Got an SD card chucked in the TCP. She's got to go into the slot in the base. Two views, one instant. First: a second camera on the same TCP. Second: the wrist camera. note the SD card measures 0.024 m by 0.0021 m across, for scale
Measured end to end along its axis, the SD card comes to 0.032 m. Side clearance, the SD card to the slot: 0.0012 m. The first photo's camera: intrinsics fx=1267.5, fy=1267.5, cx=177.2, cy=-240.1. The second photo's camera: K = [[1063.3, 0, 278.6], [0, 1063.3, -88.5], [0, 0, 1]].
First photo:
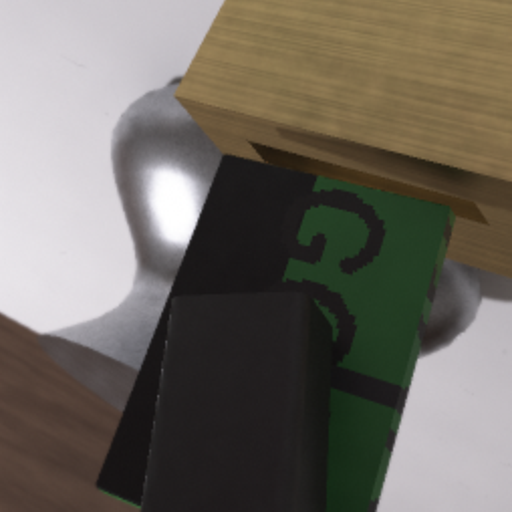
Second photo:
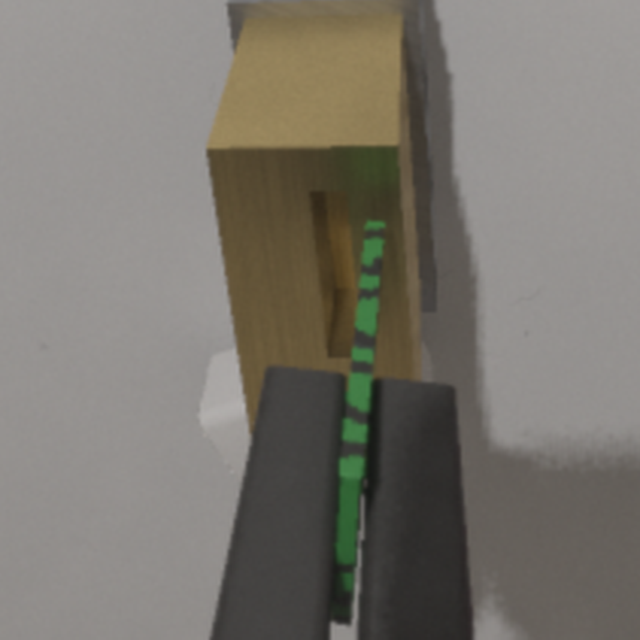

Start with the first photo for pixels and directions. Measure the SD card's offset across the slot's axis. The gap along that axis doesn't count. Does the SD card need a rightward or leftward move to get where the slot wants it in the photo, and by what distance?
Rightward, 2.3 mm

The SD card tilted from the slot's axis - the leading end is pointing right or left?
left

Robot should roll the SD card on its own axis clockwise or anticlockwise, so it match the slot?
anticlockwise

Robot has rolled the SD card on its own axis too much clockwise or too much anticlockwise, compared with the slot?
clockwise

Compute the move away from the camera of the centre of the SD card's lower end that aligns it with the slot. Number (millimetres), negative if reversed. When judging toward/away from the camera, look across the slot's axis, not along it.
3.7

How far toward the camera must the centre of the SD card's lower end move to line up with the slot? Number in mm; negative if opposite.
-3.7
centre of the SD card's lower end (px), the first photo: [334, 182]
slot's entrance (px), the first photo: [361, 180]
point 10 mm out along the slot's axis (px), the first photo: [321, 273]
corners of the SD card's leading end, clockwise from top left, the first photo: [223, 152], [451, 205], [456, 215], [231, 161]
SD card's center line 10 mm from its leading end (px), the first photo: [301, 282]
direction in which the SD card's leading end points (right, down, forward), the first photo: [0.38, -0.75, 0.54]
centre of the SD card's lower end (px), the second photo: [371, 293]
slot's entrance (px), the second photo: [336, 277]
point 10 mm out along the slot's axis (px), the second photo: [330, 338]
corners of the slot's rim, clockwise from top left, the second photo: [309, 191], [346, 190], [362, 358], [327, 357]
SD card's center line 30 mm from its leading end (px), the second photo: [347, 534]
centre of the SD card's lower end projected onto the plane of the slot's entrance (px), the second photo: [371, 278]
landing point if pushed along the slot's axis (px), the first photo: [345, 158]
